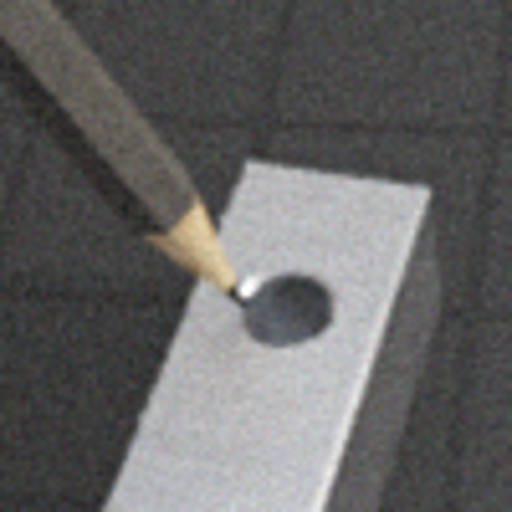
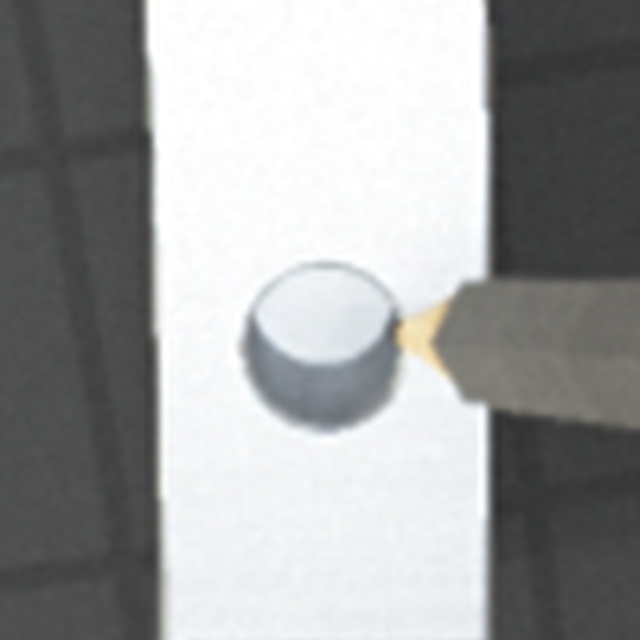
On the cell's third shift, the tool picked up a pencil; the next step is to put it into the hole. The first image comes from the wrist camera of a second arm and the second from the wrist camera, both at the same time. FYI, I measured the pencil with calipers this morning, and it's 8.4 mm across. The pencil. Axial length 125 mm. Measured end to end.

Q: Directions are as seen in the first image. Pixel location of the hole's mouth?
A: [286, 306]

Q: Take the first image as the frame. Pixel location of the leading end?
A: [244, 304]

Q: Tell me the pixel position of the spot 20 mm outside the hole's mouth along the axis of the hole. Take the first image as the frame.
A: [264, 184]

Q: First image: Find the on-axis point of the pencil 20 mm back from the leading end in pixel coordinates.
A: [160, 203]

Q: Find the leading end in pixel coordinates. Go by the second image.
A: [394, 333]

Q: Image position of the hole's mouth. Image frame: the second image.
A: [324, 347]

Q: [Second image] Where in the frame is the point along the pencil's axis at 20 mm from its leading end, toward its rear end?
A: [496, 340]

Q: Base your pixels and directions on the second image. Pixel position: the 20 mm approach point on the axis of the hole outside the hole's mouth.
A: [327, 412]

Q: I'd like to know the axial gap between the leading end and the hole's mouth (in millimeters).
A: 0

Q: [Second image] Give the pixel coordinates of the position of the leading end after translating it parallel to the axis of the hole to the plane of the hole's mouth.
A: [394, 332]

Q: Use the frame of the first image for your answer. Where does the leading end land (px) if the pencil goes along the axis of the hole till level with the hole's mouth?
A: [244, 306]

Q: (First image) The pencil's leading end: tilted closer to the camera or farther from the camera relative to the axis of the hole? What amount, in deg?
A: 1 degree farther

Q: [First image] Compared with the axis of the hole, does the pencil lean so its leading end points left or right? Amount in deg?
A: 19 degrees right

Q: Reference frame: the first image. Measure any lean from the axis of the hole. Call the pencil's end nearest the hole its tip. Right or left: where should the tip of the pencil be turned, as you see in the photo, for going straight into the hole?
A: left

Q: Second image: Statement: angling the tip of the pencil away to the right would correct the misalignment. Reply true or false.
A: true

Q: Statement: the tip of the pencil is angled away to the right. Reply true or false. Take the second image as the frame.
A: false
